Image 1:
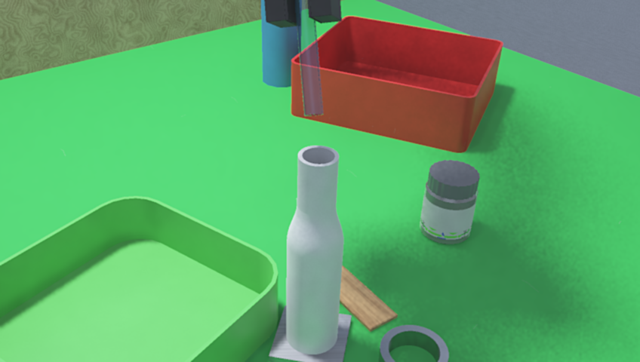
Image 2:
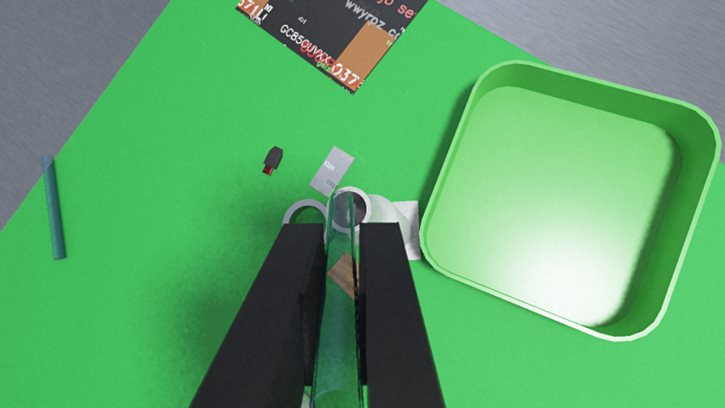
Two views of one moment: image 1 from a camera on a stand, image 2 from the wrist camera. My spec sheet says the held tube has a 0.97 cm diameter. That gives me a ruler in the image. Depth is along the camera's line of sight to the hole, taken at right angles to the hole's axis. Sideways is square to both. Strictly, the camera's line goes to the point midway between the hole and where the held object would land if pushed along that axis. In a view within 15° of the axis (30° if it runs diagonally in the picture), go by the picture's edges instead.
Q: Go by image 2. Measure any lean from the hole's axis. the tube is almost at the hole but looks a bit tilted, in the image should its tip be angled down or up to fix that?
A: its tip should be angled down.
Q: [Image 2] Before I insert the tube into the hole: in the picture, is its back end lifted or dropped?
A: Dropped
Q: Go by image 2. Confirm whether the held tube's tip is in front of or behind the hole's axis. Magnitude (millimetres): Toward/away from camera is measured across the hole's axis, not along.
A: 2 mm in front
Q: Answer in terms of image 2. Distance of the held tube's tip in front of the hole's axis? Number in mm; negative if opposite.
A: 2
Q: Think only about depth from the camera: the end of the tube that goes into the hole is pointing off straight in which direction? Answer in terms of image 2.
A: Away from the camera
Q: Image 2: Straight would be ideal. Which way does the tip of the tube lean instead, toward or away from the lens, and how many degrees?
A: Away from the lens, 27°
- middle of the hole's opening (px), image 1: (318,155)
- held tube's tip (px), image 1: (313,114)
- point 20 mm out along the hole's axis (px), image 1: (319,121)
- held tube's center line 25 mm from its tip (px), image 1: (309,65)
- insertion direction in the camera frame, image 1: [-0.03, 0.84, 0.54]
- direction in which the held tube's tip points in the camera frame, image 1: [0.08, 1.00, 0.01]
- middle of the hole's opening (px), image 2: (348,209)
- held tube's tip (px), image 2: (341,201)
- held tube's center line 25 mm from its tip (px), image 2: (340,227)
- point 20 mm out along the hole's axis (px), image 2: (336,203)
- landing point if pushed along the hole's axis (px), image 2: (354,208)
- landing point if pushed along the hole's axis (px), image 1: (312,155)
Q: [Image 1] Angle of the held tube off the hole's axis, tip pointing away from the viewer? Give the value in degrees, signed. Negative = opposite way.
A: -32
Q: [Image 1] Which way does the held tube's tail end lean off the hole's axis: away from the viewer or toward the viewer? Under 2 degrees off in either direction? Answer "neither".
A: away
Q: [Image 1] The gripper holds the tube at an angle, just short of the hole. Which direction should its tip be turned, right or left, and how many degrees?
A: Left, 7 degrees
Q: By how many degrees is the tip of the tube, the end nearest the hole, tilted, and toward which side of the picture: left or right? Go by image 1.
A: 7° to the right
